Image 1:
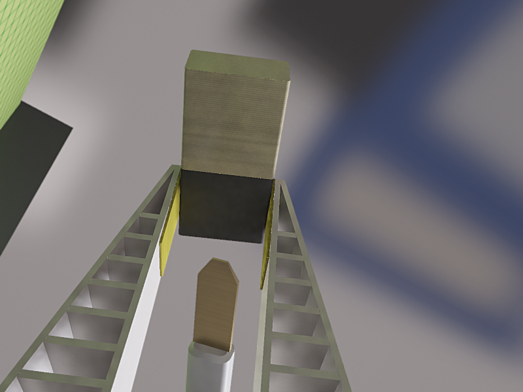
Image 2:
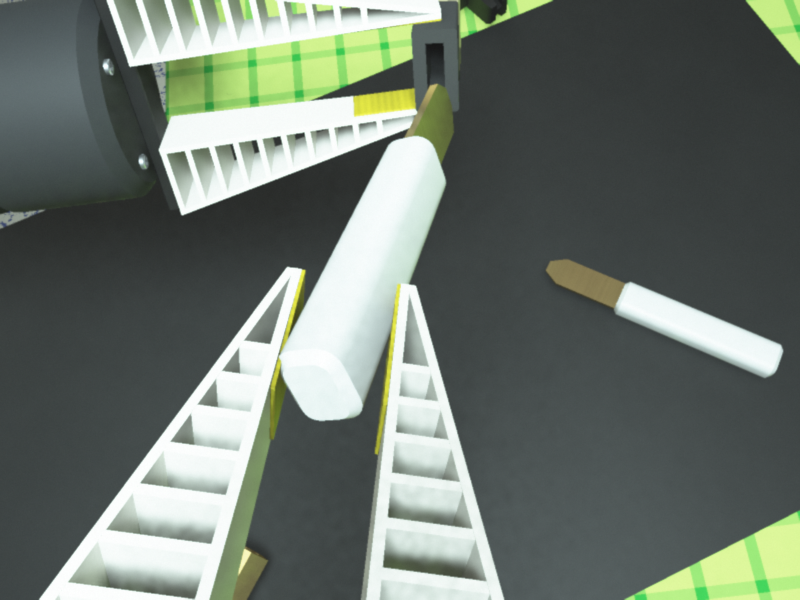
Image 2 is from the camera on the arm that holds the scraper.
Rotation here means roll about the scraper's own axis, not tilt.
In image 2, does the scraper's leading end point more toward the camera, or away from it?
Away
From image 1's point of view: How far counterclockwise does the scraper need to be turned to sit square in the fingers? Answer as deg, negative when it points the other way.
27
